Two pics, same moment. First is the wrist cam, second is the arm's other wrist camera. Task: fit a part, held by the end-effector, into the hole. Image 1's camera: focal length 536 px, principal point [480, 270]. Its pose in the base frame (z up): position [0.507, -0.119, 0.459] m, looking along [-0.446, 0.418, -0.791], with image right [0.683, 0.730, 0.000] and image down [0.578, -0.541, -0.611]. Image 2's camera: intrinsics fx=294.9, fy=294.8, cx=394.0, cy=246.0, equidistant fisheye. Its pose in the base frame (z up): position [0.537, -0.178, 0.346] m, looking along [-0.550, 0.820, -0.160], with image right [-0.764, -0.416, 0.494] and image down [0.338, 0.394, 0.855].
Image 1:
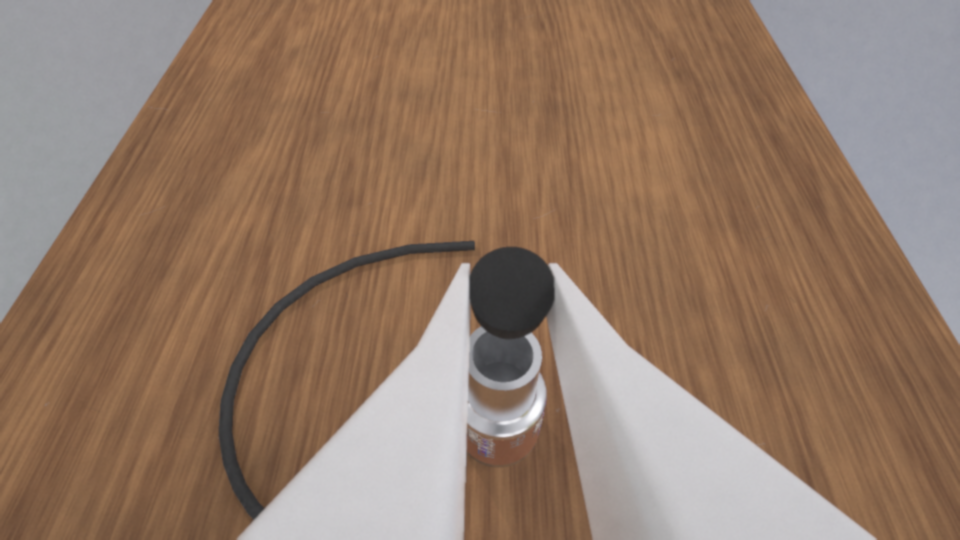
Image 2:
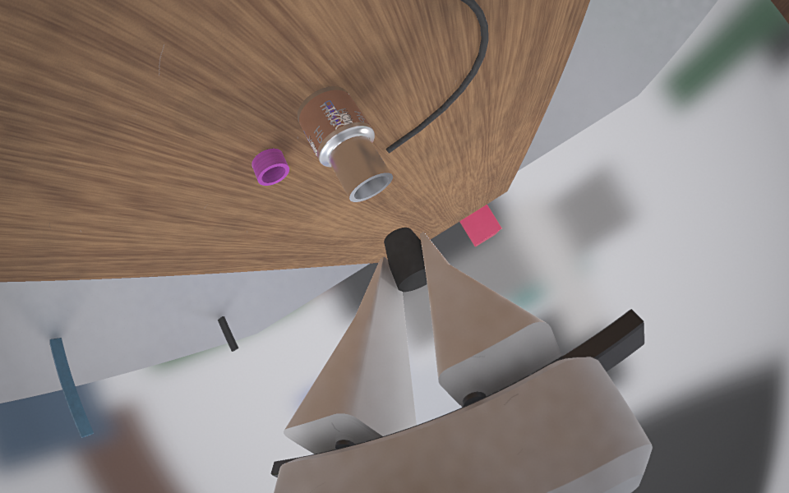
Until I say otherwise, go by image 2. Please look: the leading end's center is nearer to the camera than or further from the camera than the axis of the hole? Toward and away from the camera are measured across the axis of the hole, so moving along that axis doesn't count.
Nearer
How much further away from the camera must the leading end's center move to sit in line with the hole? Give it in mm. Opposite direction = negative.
4.1
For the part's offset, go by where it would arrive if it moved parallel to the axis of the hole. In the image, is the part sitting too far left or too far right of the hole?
Left
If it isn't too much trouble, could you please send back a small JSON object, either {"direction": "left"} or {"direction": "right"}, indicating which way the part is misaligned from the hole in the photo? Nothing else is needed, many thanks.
{"direction": "left"}
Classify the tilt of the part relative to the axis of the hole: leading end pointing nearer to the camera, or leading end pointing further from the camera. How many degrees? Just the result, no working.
19° further
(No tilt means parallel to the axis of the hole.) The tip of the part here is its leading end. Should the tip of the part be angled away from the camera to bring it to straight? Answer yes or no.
no
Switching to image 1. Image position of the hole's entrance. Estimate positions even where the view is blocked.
[502, 354]
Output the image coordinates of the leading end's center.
[507, 313]
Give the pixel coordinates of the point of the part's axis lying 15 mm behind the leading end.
[509, 300]
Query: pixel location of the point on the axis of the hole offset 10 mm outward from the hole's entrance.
[503, 340]
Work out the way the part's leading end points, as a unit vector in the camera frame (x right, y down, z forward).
[0.01, 0.32, 0.95]
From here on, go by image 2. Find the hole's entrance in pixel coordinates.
[371, 187]
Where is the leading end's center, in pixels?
[398, 237]
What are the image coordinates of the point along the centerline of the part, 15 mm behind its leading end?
[409, 259]
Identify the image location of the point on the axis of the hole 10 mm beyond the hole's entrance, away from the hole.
[379, 201]
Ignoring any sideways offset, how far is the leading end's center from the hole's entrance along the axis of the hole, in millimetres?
34.2 mm
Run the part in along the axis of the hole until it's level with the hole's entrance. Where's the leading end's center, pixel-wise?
[368, 186]
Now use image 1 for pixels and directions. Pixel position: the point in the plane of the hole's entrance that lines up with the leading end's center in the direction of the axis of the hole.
[503, 364]
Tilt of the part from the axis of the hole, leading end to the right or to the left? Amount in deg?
1° left
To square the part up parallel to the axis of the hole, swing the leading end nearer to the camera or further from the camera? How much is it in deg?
19° nearer
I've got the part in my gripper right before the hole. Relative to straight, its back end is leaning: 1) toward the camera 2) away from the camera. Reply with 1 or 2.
1
